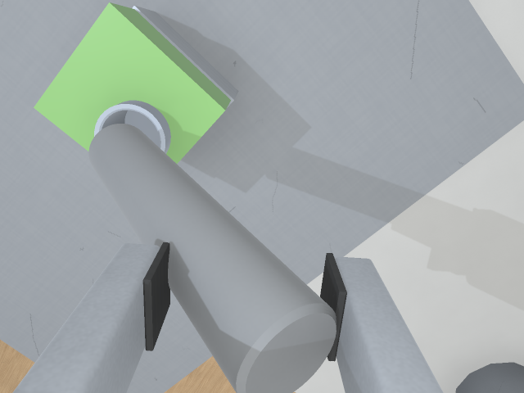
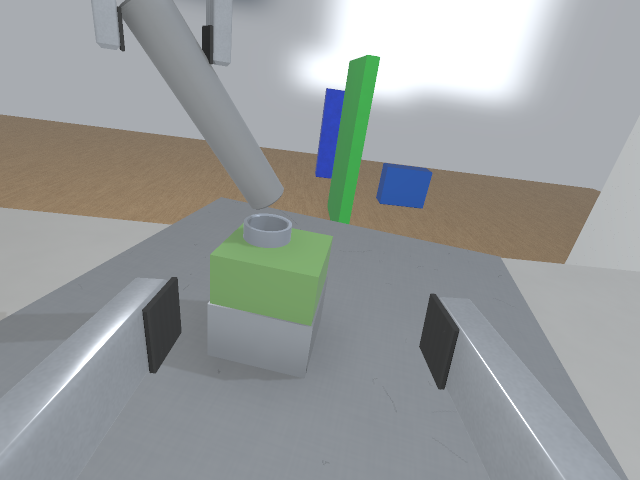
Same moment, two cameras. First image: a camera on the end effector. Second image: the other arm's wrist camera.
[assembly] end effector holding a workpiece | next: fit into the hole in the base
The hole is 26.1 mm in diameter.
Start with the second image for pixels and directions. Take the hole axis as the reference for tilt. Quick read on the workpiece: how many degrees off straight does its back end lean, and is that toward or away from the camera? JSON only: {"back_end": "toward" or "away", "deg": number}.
{"back_end": "toward", "deg": 10}

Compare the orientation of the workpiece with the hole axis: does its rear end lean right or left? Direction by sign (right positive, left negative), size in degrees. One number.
-33

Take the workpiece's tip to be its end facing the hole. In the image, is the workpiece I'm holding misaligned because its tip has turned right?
Yes

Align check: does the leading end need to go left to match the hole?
no

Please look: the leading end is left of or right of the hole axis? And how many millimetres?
1.3 mm left
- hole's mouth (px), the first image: (130, 139)
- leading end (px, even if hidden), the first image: (119, 151)
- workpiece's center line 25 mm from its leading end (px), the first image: (139, 175)
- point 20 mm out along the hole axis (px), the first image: (113, 151)
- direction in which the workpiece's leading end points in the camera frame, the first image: [-0.55, -0.43, 0.72]
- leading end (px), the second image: (268, 198)
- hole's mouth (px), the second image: (268, 222)
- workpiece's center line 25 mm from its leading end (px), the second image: (247, 165)
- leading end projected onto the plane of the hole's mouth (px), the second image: (266, 222)
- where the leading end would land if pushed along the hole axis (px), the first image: (132, 141)

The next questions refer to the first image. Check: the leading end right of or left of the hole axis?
right

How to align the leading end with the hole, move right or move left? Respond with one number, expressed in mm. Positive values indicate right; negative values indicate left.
-0.9
